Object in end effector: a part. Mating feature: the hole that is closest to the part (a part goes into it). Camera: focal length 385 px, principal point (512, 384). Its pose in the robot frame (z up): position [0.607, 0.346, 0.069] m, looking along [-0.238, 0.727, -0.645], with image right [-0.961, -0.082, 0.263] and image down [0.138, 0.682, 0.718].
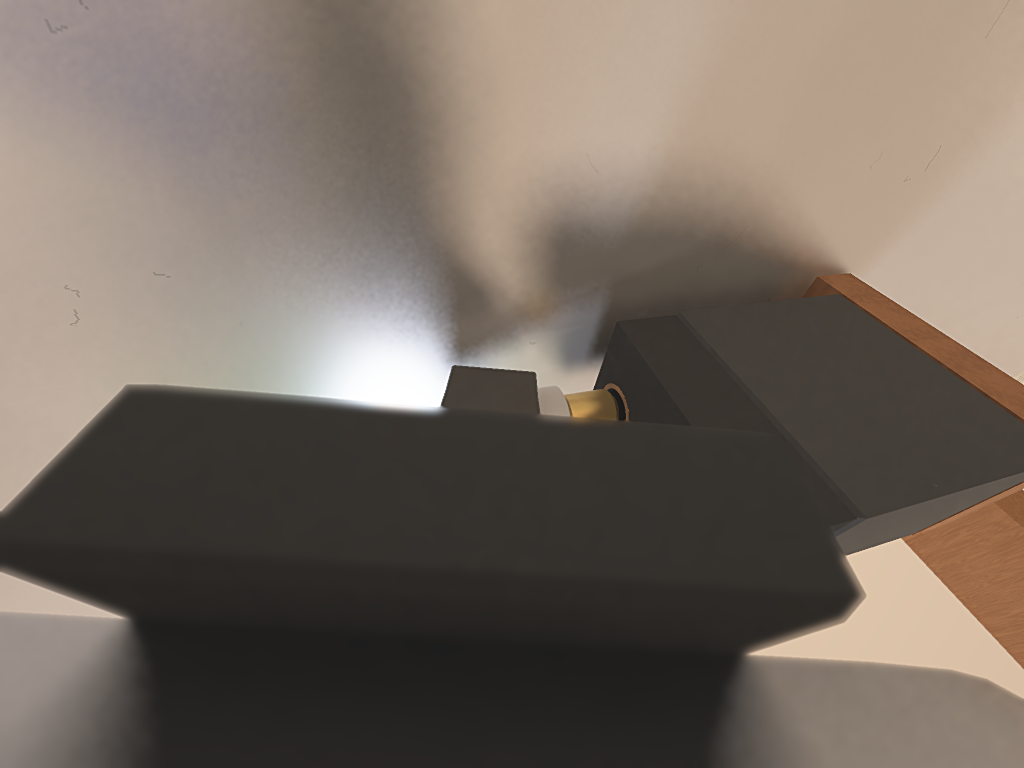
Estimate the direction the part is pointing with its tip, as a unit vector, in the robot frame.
[-1.00, 0.00, 0.01]
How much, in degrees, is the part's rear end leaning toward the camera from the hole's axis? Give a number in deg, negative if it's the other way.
0
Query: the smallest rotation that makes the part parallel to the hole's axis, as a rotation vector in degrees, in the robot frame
[0, 0, 0]
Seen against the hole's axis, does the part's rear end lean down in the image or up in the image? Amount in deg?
0 degrees
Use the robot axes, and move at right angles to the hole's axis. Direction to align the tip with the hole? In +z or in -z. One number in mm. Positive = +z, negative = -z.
+0.8
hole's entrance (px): (614, 409)
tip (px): (611, 408)
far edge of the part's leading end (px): (604, 409)
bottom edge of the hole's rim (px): (618, 431)
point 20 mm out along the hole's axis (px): (536, 422)
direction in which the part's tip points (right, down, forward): [0.96, -0.13, 0.23]
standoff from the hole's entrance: 0.2 mm
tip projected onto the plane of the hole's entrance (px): (612, 408)
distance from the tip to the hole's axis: 1.0 mm
